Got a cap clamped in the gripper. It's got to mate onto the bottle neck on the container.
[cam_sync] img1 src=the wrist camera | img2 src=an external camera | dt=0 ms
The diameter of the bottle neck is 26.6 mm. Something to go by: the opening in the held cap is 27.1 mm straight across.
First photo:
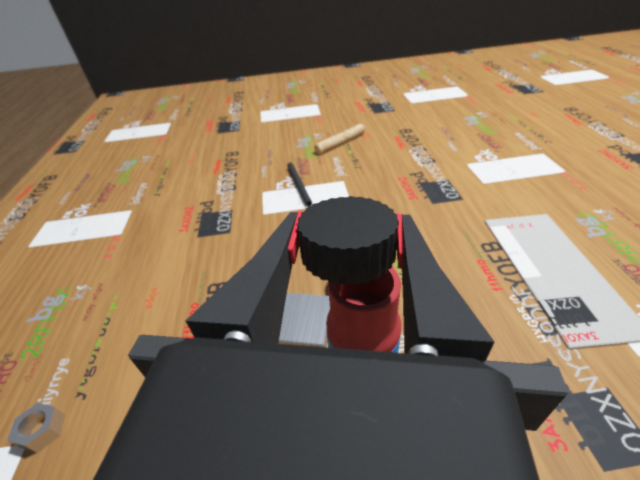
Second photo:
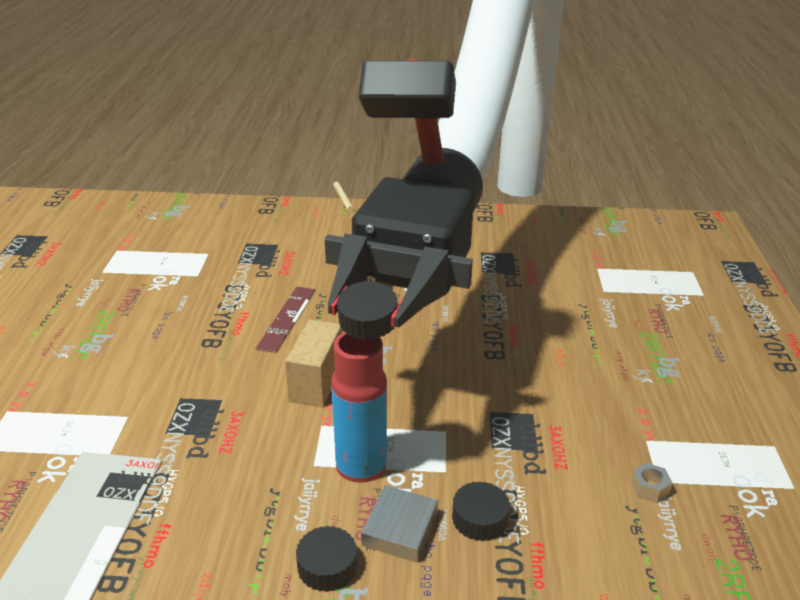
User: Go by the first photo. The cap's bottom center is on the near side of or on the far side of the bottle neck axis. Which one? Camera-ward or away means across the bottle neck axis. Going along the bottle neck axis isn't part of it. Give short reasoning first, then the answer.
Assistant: The first photo: bottom at (347, 253), bottle neck at (363, 281)
The second photo: bottom at (368, 319), bottle neck at (358, 343)
Let g be the gap along the axis, d the offset away from the first photo's camera, and s the offset to the right in the first photo
s ≈ -5.5 mm
In the first photo it looks 9.2 mm out along the axis: 0.66 g + 0.75 d + 0.02 s = 9.2
In the second photo it looks 12.5 mm out along the axis: 0.8 g - 0.57 d + 0.19 s = 12.5
Solving: g = 15.8 mm, d = -1.5 mm
Answer: Near side

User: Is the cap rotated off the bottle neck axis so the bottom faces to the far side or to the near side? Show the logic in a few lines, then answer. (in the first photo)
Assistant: If it were straight, the cap would be seen about 46° from end-on
It's seen about 53° from end-on
Its top leans 53 - 46 = 7° to the far side, so its bottom points to the near side
Answer: Near side

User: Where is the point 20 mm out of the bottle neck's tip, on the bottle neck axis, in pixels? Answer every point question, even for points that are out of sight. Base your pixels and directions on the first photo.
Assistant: (364, 240)

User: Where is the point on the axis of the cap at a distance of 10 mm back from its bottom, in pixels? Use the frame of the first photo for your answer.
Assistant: (347, 227)

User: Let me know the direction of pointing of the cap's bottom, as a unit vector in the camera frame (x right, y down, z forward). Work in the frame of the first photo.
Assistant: [0.06, 0.82, 0.56]

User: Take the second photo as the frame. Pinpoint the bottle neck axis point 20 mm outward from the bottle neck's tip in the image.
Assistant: (357, 312)

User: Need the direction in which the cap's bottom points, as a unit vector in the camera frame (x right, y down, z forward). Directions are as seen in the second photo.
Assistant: [0.03, 0.75, 0.66]

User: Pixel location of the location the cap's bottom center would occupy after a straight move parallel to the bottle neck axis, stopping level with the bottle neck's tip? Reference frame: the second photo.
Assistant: (368, 343)

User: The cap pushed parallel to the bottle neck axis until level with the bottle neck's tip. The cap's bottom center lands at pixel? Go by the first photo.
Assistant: (348, 284)

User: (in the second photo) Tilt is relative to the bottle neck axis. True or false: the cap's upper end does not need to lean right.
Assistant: false

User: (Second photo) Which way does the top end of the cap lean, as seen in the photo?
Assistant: Left
